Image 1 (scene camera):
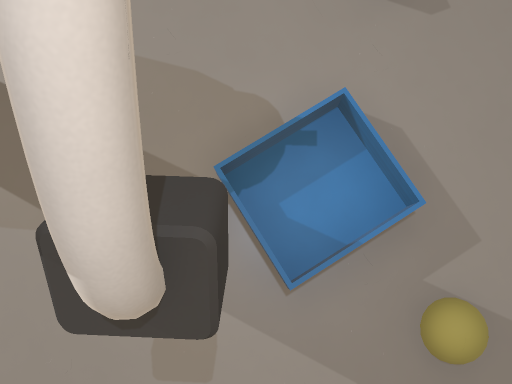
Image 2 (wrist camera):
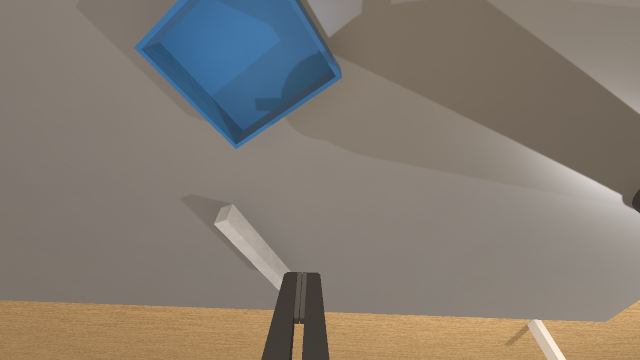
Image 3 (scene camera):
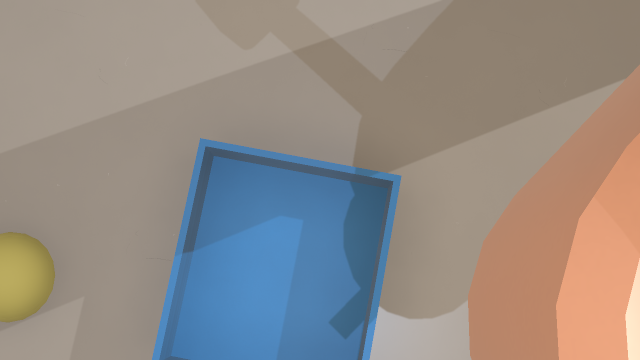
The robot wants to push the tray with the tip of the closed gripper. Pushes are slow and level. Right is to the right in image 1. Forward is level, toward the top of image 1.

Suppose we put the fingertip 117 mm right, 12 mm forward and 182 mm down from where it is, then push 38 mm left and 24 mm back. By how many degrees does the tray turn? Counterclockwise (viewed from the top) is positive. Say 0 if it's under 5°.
11
